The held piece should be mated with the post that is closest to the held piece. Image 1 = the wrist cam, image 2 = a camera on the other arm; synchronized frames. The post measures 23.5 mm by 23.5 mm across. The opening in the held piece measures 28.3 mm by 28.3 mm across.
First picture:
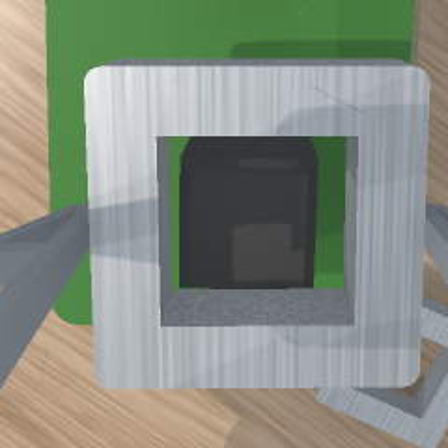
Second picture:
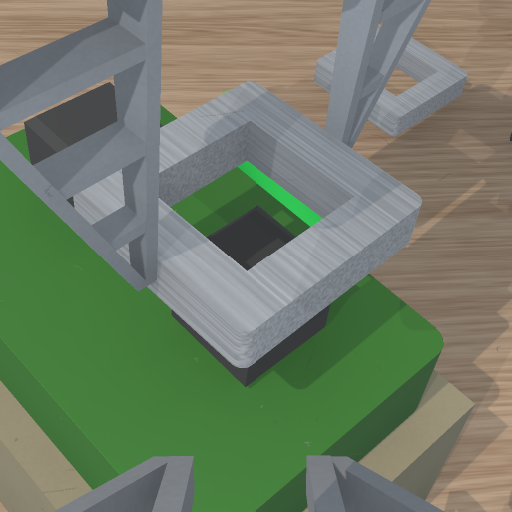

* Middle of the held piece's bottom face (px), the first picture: (257, 206)
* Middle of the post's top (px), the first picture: (247, 229)
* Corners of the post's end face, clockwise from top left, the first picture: (190, 172), (307, 175), (303, 285), (188, 283)
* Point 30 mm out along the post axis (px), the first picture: (241, 333)
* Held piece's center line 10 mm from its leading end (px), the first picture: (257, 230)
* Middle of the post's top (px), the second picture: (255, 258)
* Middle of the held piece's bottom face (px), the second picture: (245, 229)
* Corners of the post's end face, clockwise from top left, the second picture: (185, 252), (258, 207), (325, 263), (253, 314)
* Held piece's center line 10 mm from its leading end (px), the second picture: (248, 192)
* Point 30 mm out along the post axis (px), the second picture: (269, 142)
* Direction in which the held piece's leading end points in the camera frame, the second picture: [-0.08, 0.65, 0.75]
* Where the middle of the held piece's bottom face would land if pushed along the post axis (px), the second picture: (244, 238)
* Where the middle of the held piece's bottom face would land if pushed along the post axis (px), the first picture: (257, 200)

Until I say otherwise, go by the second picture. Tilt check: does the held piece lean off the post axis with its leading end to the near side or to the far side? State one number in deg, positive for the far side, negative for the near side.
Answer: 0

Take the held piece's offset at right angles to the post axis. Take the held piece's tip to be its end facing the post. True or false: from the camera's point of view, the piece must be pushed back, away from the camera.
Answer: False

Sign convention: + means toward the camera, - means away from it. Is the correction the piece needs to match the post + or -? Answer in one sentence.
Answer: The correction is +.

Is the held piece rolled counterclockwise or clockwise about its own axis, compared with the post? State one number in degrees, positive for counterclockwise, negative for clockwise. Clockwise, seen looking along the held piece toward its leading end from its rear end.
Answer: 1

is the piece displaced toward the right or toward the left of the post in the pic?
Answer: toward the left
